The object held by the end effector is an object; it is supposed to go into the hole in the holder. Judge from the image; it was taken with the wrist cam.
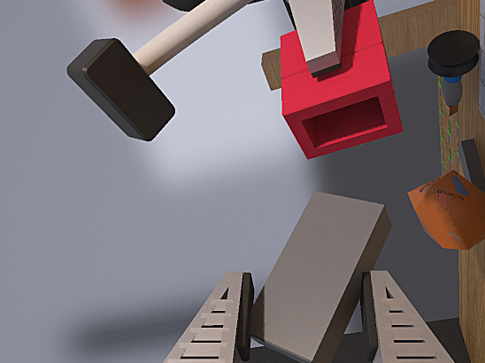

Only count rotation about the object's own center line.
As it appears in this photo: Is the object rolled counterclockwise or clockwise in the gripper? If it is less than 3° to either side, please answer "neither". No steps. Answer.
Counterclockwise
